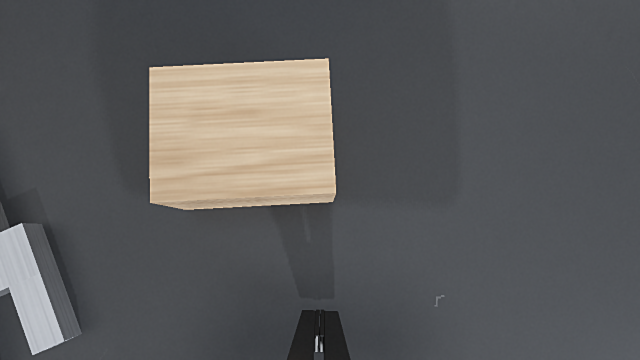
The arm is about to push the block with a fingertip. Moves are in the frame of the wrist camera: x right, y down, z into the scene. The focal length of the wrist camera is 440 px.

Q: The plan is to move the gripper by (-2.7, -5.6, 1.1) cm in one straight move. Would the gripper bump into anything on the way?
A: Yes
